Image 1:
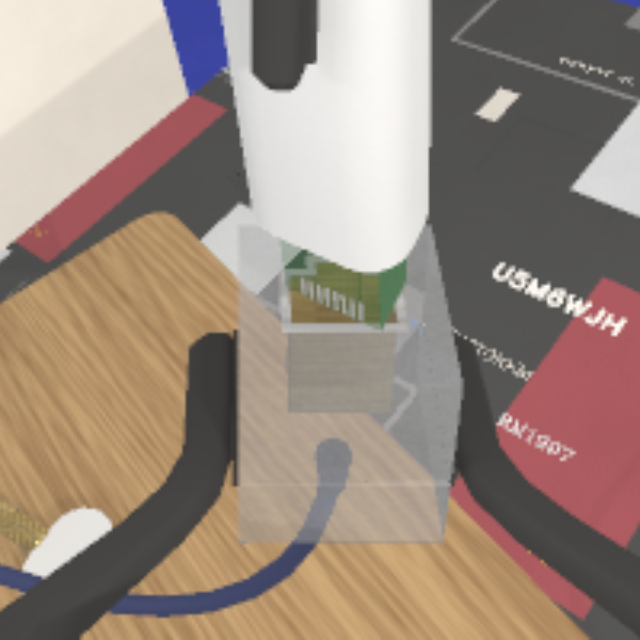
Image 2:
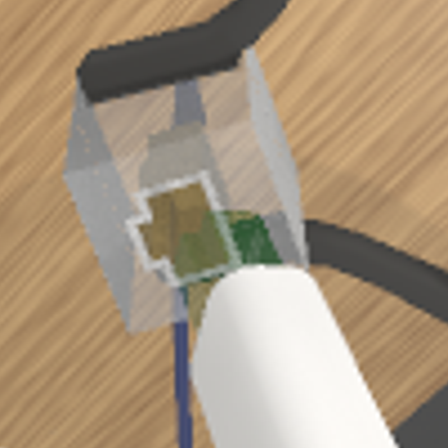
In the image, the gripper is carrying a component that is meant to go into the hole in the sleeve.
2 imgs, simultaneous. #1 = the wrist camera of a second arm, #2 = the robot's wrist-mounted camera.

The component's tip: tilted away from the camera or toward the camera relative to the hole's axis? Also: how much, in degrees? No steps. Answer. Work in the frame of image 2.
toward, 2°

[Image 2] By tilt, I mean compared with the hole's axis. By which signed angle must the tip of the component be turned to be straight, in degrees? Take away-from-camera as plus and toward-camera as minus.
+2°

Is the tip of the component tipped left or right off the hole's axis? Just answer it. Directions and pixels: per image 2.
left

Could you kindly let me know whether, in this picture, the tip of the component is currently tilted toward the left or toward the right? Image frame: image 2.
The tip is tilted toward the left.

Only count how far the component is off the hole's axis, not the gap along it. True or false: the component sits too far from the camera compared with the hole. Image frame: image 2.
False

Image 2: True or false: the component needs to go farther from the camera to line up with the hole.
True

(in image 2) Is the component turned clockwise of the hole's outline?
Yes.

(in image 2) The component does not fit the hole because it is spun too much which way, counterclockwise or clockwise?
clockwise
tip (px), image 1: [346, 285]
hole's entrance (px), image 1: [342, 299]
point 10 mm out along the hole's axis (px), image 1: [345, 235]
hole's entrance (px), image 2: [188, 230]
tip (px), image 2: [220, 251]
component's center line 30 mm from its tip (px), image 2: [291, 422]
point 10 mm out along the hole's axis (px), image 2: [188, 278]
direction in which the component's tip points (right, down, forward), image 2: [-0.27, -0.36, 0.89]
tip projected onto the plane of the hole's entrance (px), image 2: [219, 221]
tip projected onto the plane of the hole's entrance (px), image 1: [343, 326]
